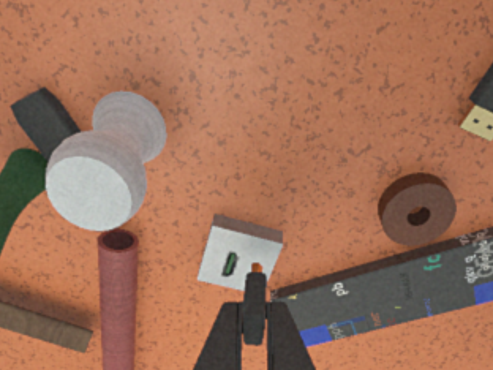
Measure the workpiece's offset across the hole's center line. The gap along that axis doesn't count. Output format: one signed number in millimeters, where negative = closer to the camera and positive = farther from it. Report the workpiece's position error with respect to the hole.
-8
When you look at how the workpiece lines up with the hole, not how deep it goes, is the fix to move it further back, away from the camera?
Yes
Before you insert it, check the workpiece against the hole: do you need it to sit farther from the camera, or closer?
Farther
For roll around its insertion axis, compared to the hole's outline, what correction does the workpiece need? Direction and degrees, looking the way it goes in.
Clockwise 17°
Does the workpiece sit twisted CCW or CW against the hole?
It sits twisted 17° CCW.
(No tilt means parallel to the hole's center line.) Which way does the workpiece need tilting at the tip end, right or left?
Left
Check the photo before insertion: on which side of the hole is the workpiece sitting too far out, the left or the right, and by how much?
The right, 12 mm
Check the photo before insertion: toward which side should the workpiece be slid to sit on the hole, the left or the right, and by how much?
The left, 12 mm
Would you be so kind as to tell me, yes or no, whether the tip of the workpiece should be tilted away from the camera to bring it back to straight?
No
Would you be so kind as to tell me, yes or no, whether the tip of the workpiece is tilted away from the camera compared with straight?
Yes
